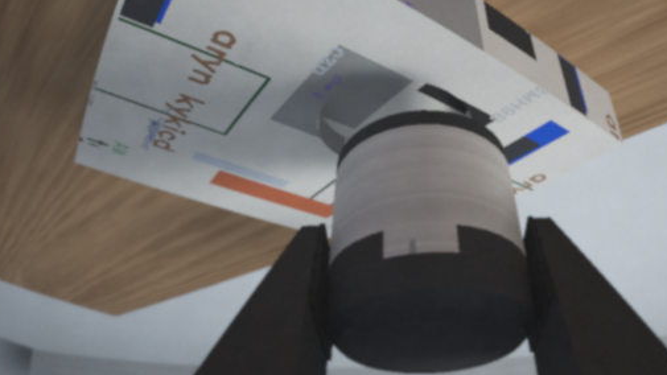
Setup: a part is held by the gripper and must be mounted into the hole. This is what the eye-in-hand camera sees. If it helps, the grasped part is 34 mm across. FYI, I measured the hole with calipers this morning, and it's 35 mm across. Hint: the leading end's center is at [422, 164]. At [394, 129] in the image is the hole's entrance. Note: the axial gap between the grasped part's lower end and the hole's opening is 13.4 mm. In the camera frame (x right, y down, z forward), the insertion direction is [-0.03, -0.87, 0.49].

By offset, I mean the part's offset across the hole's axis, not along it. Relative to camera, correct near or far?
Far
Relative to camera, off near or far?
Near
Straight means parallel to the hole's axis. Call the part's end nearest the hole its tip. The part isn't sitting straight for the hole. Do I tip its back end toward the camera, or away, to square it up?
Away
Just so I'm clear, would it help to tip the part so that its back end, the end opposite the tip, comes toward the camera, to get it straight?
No
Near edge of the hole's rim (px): [390, 79]
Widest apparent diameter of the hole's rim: 154 px
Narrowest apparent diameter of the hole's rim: 88 px
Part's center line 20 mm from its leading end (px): [426, 250]
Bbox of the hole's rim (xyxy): [317, 79, 470, 167]
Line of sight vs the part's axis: 49°
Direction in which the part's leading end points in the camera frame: [-0.03, -0.77, 0.64]
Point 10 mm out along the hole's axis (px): [394, 167]
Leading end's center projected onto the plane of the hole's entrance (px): [419, 111]
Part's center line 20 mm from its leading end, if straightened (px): [426, 259]
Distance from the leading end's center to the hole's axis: 0.0087 m
